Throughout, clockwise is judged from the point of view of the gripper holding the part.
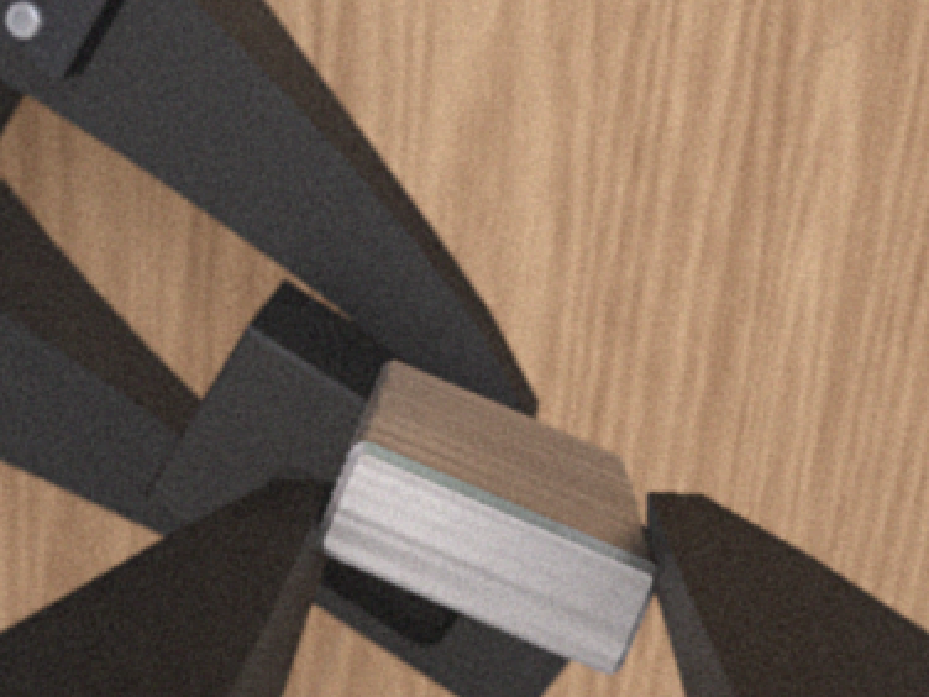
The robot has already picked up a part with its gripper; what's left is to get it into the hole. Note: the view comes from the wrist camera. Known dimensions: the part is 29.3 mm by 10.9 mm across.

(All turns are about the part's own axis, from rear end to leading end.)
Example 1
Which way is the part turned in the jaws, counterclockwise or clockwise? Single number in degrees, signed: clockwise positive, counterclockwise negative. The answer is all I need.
22
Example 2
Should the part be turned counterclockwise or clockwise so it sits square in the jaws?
Counterclockwise
